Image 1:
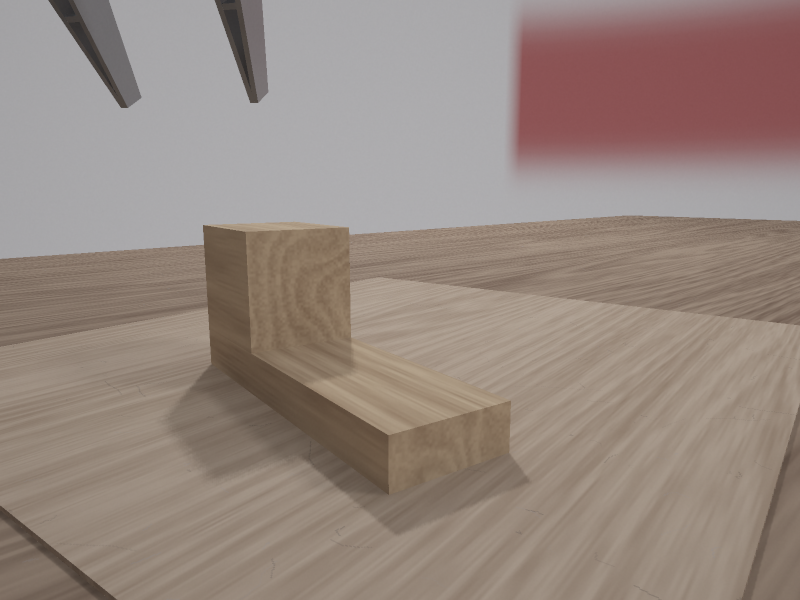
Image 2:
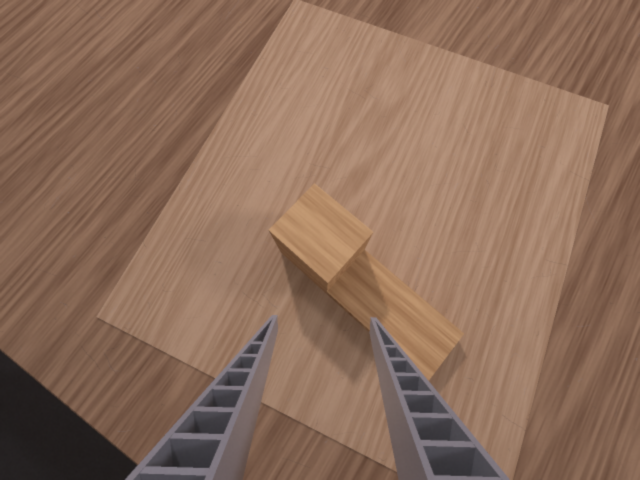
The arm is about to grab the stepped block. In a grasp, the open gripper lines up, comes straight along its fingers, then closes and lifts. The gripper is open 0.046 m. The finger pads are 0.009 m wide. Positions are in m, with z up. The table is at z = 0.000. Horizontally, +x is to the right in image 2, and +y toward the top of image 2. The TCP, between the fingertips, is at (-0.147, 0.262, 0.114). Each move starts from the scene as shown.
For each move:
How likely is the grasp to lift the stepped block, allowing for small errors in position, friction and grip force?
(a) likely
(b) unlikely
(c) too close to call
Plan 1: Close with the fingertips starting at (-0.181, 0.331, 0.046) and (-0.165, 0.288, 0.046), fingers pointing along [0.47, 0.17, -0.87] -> b
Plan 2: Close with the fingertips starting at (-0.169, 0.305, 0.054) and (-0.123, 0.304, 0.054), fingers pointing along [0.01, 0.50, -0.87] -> b
